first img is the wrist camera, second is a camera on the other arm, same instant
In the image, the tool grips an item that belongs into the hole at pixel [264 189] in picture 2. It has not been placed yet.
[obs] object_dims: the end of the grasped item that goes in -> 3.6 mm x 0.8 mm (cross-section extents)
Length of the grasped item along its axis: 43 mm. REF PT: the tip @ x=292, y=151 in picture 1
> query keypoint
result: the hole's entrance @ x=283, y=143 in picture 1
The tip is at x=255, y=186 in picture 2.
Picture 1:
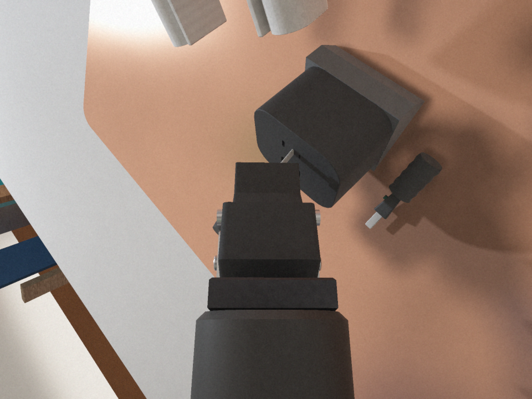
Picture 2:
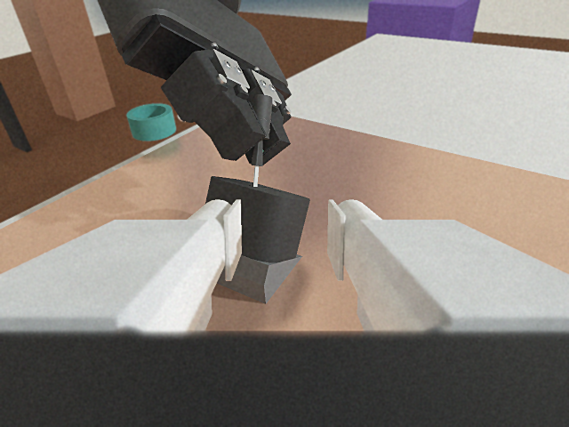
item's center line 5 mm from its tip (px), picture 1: x=285, y=160
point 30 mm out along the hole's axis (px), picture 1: x=227, y=191
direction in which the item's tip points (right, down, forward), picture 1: [0.60, -0.72, 0.33]
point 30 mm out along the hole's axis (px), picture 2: x=279, y=128
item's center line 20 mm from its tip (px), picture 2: x=258, y=145
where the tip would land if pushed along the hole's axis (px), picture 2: x=254, y=187
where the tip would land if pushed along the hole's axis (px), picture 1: x=293, y=151

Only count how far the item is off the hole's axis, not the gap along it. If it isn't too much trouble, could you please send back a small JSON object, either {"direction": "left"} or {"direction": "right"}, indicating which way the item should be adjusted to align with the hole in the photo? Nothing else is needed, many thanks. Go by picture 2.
{"direction": "right"}

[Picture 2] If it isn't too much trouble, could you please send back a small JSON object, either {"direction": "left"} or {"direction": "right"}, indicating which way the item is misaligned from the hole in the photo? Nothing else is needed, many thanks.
{"direction": "left"}

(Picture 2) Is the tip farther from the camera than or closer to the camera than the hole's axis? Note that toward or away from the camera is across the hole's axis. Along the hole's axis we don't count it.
farther

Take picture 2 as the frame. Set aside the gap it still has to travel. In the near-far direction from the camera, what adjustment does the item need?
Move it nearer the camera.

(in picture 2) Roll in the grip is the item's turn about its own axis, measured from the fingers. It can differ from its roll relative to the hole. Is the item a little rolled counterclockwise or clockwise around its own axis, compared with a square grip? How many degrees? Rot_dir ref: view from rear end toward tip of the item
Hard to tell from this view: somewhere between 5 degrees clockwise and 27 degrees counterclockwise. A closer look or another angle would help.

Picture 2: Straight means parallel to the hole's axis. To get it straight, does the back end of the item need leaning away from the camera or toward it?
Toward the camera

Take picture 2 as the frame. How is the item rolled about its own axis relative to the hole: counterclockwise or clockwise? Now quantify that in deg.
Unclear from this view: somewhere between 1 degree clockwise and 31 degrees counterclockwise. I'd look again from closer, or from another side.
